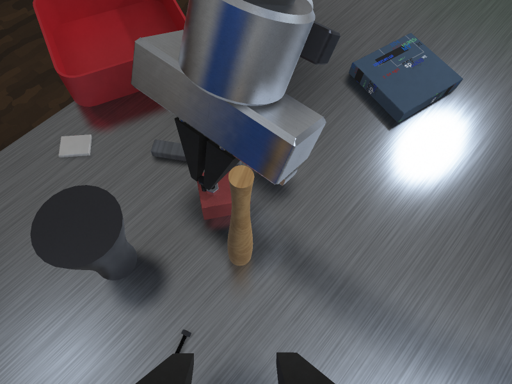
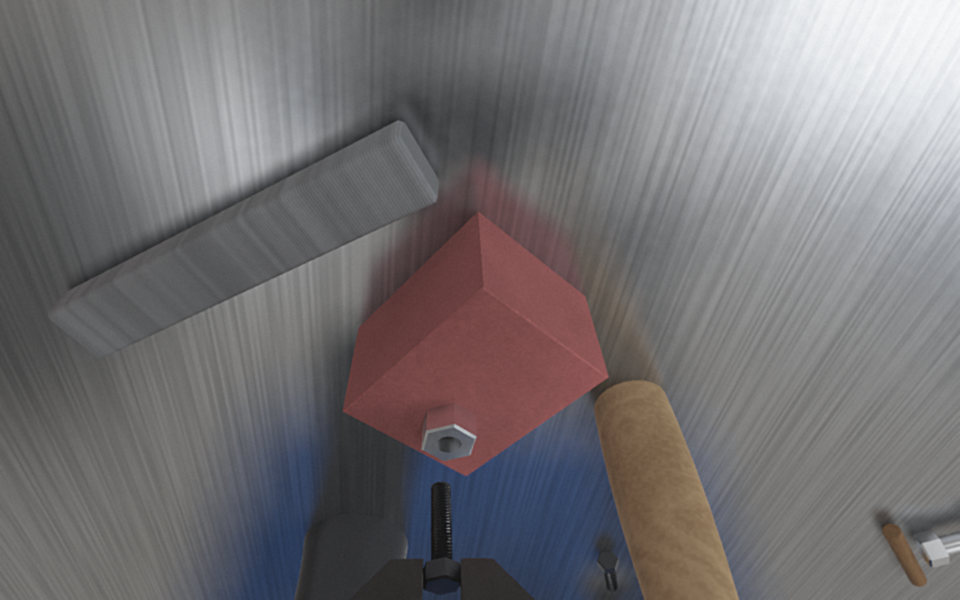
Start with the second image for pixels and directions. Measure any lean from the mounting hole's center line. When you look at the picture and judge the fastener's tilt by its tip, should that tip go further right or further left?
The tip should go further right.
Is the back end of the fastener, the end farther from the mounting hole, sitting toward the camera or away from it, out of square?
Away from it
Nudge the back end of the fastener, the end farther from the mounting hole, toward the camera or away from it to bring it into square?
Toward the camera
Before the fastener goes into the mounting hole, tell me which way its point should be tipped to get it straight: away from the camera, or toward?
Away
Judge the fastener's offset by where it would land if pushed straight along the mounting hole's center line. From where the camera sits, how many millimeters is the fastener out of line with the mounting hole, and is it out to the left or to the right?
1.5 mm, to the left
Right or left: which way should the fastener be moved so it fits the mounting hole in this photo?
right
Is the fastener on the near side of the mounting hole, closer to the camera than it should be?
No
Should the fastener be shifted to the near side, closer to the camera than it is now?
Yes
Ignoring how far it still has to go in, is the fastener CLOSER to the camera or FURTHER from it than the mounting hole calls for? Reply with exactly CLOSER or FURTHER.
FURTHER
